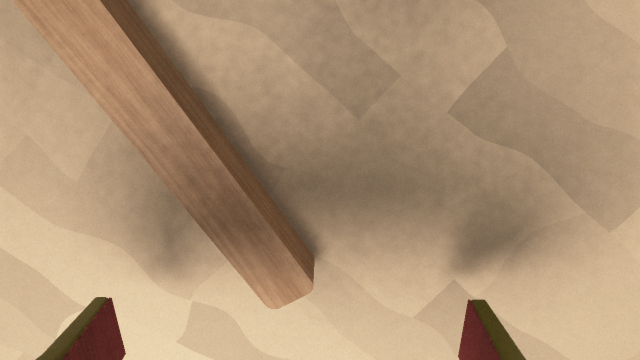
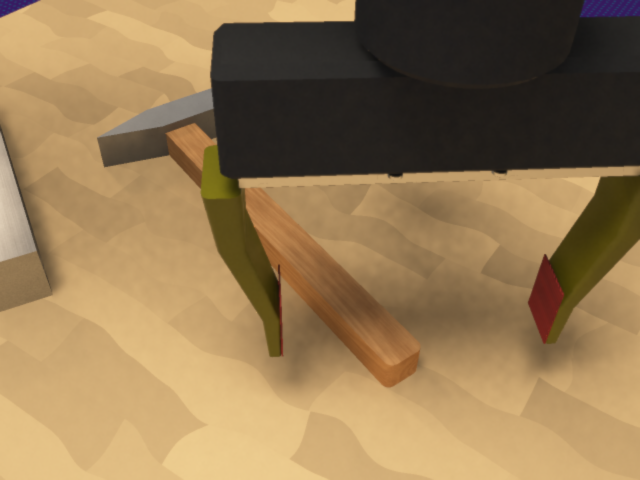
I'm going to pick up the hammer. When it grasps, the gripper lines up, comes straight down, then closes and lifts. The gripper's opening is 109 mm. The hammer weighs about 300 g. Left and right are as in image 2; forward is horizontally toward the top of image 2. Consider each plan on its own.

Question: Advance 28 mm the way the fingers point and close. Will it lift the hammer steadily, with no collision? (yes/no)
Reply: no

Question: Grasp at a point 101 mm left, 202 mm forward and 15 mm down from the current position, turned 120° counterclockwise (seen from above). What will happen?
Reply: It's held firmly, and lifts cleanly.

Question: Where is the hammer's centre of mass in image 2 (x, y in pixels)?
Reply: [189, 138]
